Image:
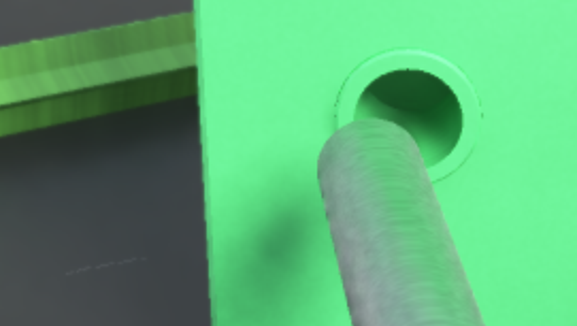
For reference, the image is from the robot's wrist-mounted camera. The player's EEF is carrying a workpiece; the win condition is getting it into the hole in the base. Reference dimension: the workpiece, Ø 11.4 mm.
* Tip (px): (369, 168)
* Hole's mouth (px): (408, 120)
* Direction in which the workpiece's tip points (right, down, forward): [-0.19, -0.41, 0.89]
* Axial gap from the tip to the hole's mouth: 19.6 mm
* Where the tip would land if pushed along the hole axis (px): (374, 105)
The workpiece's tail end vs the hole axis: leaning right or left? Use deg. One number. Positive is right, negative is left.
8
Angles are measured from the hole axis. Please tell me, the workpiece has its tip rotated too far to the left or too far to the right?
Too far to the left.
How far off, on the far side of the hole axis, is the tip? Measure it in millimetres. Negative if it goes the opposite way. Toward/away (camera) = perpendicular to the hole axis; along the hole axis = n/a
-1.6
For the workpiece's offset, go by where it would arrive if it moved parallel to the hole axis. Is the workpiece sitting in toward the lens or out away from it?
in
